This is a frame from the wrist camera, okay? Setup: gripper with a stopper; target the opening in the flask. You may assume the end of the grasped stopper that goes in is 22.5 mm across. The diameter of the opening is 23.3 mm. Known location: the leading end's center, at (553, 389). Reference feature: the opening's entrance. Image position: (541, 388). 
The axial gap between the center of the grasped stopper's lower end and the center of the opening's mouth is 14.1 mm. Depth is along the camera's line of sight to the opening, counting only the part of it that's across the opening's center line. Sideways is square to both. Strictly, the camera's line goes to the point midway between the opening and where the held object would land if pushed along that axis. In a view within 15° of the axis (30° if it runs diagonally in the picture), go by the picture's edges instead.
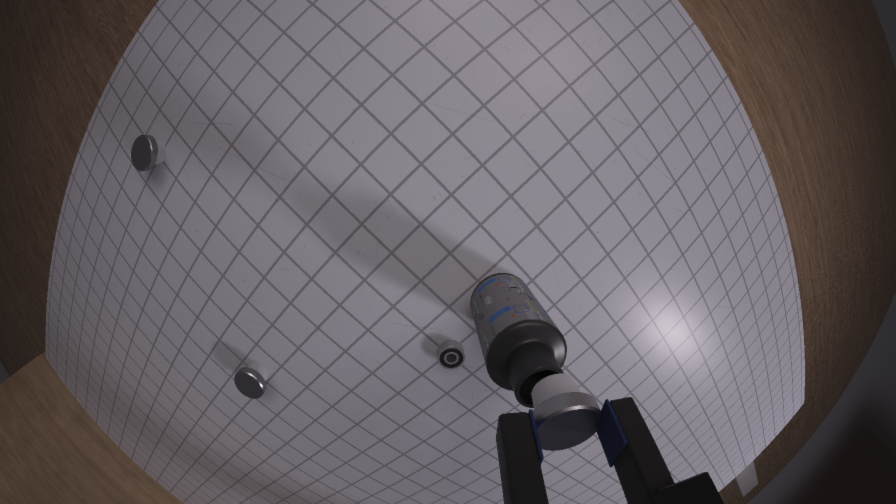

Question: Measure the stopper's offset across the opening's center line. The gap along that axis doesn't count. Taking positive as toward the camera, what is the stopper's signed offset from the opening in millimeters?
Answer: +8.7 mm
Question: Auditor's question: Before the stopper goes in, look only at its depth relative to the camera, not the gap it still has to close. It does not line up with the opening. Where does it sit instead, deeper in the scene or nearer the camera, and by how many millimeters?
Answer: Nearer the camera, 8.7 mm
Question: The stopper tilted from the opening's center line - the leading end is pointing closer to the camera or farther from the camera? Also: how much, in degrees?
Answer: 7.0° closer
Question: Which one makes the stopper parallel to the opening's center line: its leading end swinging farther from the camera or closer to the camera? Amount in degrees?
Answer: 7.0° farther
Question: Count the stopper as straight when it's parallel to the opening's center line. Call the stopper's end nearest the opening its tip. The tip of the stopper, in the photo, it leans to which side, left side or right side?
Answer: right
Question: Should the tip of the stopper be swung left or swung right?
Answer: It should be swung left.
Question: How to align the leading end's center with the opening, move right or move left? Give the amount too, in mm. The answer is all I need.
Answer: 5.1 mm left
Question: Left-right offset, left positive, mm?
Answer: -5.1 mm
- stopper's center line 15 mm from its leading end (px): (562, 414)
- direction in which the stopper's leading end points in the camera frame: [-0.01, -0.41, 0.91]
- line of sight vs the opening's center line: 42.8°
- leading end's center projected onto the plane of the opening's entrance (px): (545, 372)
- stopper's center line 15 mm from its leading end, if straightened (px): (564, 410)
